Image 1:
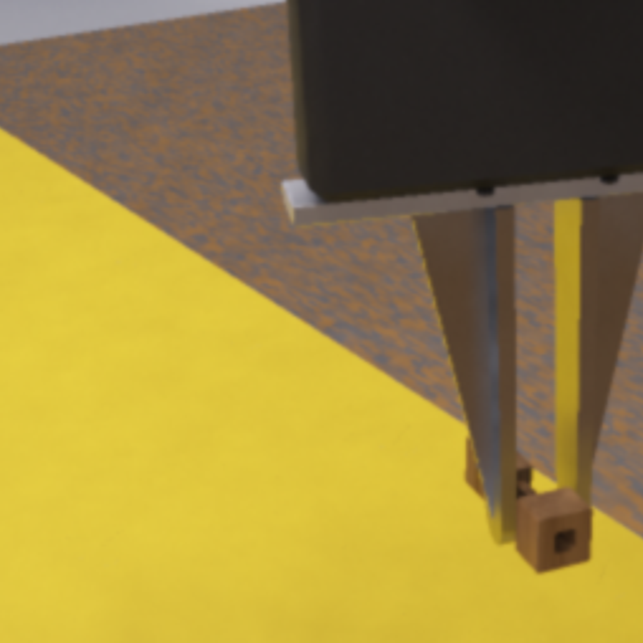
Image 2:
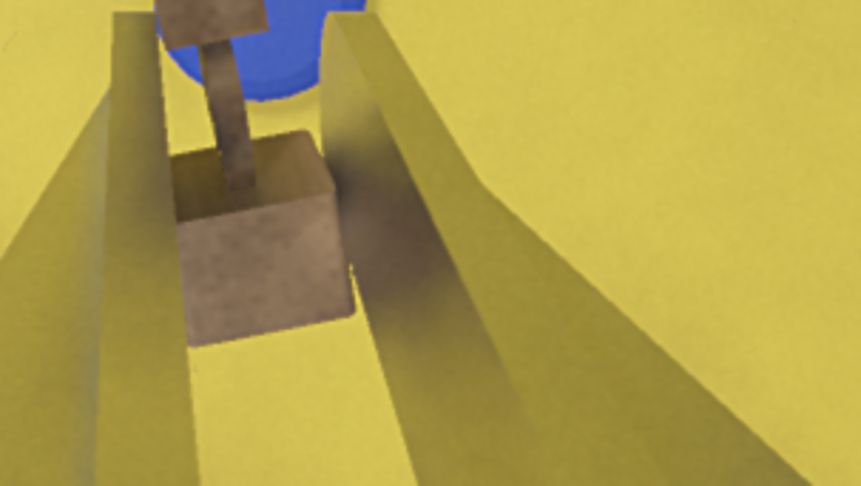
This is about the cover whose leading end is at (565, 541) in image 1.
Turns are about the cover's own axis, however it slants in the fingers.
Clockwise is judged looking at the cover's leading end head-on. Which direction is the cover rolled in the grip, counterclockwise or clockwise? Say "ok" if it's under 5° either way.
ok
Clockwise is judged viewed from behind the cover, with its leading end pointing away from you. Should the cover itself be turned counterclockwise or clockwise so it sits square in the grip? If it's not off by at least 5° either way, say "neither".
neither
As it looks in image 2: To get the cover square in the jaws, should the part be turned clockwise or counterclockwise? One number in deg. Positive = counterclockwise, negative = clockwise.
-2.6
